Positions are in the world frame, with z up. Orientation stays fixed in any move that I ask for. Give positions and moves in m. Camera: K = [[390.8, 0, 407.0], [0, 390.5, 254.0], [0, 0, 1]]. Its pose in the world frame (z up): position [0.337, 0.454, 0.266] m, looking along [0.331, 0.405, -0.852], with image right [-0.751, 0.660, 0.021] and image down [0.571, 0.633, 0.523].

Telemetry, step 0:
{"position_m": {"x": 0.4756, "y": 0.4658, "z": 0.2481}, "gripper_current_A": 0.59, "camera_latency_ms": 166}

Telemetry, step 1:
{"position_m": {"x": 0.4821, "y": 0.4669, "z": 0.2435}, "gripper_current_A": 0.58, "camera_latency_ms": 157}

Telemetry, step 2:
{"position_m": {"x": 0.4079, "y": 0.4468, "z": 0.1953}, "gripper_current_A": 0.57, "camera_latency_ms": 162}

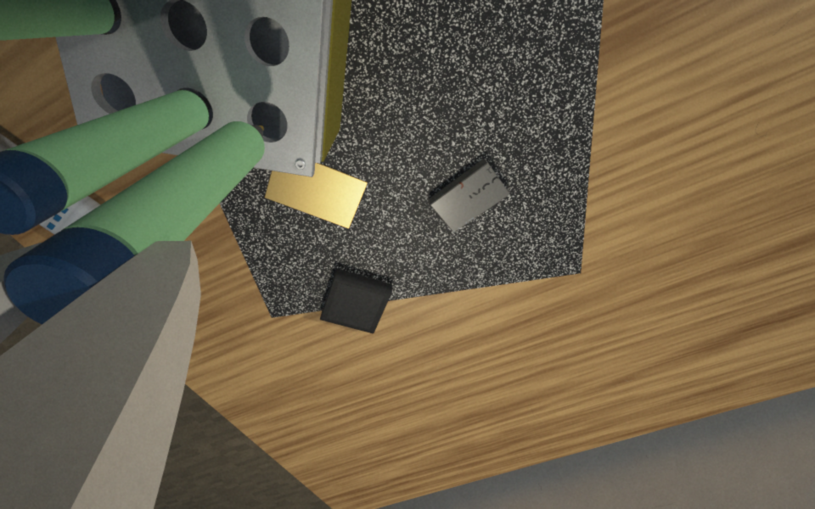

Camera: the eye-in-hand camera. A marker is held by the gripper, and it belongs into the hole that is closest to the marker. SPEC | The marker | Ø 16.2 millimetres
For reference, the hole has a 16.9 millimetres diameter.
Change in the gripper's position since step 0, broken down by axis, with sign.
{"x": -0.0677, "y": -0.0190, "z": -0.0528}
